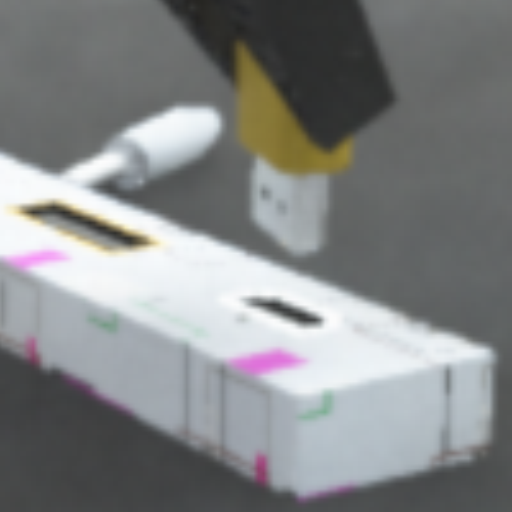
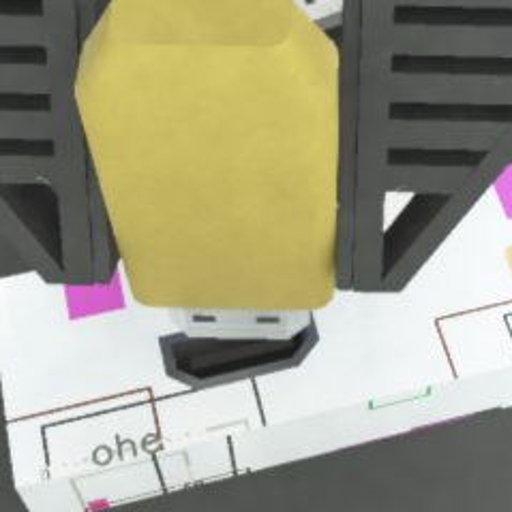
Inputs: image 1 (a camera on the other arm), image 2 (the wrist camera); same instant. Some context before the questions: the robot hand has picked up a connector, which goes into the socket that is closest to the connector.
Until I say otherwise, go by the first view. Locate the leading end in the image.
[292, 236]
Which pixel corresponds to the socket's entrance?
[285, 311]
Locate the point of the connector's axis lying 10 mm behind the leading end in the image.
[293, 146]
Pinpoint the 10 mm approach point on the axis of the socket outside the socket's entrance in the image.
[286, 223]
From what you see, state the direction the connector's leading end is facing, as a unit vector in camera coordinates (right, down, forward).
[0.05, 0.90, 0.43]
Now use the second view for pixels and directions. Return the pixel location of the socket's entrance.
[241, 348]
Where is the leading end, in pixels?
[240, 319]
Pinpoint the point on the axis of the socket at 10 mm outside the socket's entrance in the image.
[235, 303]
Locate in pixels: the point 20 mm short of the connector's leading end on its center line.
[226, 211]
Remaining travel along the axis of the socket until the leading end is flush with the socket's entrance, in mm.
8.4 mm
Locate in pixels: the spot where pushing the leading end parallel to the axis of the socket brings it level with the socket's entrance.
[244, 356]
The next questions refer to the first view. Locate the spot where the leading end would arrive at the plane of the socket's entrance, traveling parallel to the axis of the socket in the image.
[291, 309]
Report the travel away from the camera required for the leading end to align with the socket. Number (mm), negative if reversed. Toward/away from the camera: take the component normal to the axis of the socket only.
-0.7
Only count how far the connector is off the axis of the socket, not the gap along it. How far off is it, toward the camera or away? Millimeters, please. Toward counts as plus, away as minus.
-0.7 mm
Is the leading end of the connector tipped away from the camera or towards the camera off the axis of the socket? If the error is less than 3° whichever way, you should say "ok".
ok
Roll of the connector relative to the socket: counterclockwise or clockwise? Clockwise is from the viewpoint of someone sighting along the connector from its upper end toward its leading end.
Clockwise
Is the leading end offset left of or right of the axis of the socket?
Right
